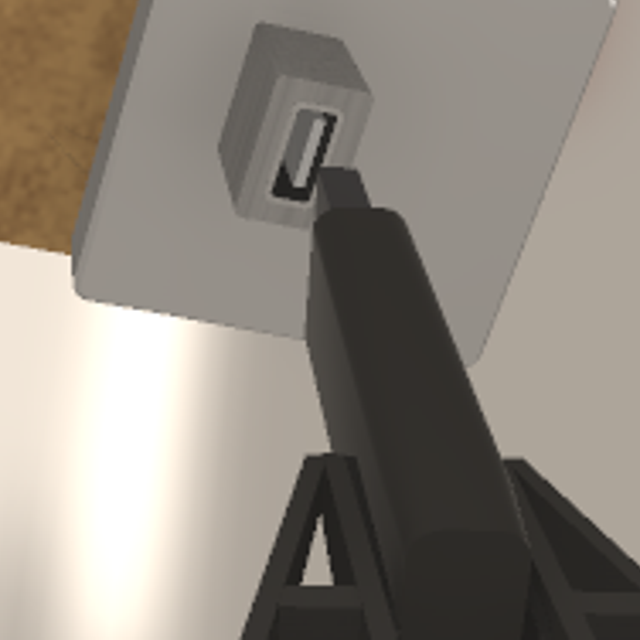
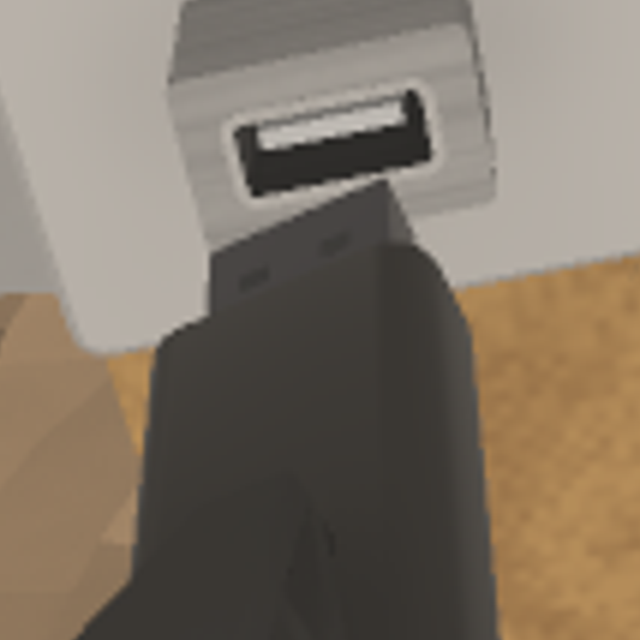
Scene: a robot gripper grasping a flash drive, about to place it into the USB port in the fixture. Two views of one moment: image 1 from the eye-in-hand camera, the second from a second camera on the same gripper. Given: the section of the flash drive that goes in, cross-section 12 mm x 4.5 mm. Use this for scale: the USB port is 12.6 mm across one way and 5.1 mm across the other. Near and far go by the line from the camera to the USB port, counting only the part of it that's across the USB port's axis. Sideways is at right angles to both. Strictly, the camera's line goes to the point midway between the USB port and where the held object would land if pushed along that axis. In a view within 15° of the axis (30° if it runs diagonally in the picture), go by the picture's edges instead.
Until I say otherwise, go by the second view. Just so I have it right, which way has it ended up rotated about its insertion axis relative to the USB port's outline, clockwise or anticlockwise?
Anticlockwise
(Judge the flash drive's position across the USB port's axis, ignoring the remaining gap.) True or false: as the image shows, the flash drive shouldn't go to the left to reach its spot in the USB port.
True
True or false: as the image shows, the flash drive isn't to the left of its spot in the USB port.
False
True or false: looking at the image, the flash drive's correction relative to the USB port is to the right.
True
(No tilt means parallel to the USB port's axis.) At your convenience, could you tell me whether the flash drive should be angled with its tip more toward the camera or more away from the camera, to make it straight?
Away
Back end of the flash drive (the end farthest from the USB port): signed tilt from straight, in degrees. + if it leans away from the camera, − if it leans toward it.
3°
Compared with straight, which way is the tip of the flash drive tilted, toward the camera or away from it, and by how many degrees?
Toward the camera, 3°
